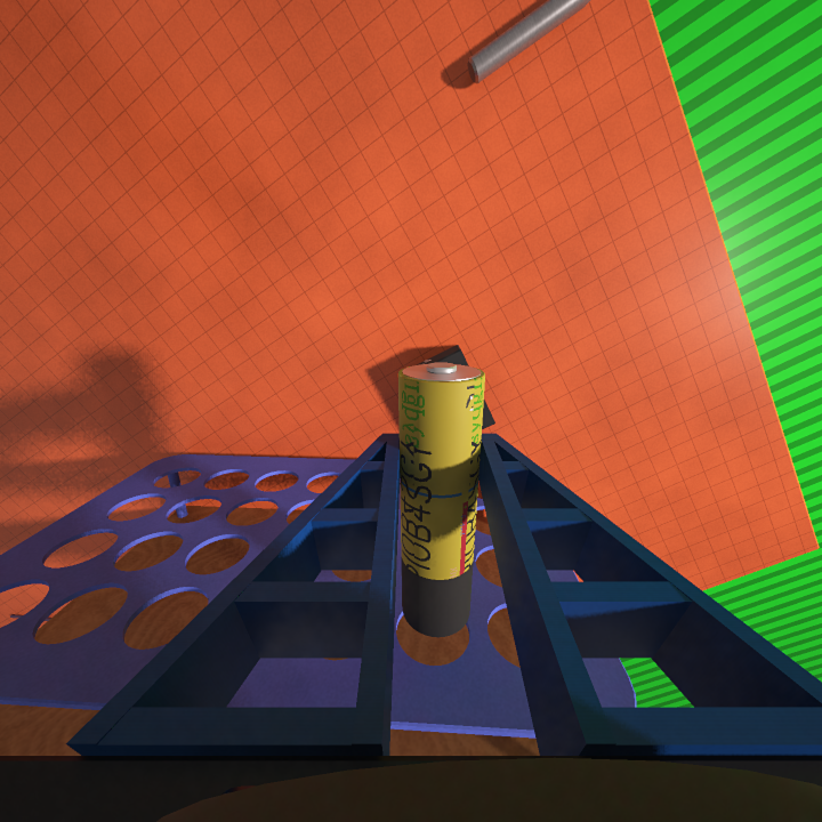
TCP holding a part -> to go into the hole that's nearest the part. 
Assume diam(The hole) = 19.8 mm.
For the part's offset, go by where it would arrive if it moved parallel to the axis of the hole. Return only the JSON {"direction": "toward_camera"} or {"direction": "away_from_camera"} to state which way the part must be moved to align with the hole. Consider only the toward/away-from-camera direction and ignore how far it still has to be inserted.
{"direction": "toward_camera"}
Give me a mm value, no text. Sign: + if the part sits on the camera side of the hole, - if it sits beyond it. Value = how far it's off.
-2.3
